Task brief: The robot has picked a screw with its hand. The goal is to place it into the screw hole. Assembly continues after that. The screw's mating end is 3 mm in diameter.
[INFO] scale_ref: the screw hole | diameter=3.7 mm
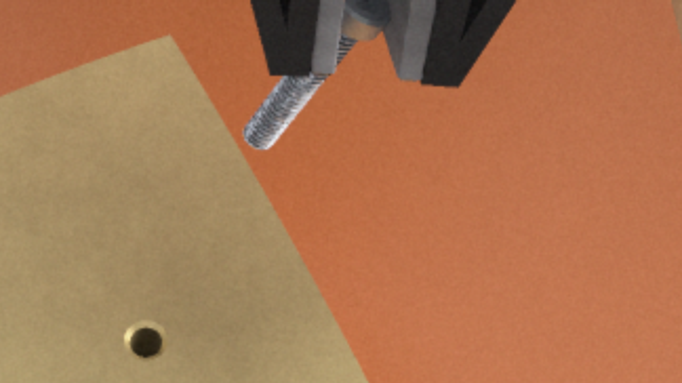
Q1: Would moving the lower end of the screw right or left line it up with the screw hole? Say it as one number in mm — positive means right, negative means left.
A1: -10.4
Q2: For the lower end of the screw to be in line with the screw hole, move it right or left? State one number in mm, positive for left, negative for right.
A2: 10.4
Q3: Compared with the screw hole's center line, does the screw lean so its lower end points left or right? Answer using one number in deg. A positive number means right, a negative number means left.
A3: -19.5
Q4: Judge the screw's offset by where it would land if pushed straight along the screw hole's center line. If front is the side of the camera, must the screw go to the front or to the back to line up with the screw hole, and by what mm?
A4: To the front, 9.1 mm.
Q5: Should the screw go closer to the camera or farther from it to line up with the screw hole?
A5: Closer
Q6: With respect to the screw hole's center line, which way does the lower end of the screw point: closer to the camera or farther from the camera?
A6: Closer
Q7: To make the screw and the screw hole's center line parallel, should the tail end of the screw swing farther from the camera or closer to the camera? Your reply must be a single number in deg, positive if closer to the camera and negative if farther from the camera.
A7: 2.1
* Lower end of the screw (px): (257, 137)
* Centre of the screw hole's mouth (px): (145, 340)
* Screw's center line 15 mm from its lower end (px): (335, 38)
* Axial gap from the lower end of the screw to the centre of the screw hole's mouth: 28.6 mm
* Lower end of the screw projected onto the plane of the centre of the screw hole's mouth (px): (238, 272)
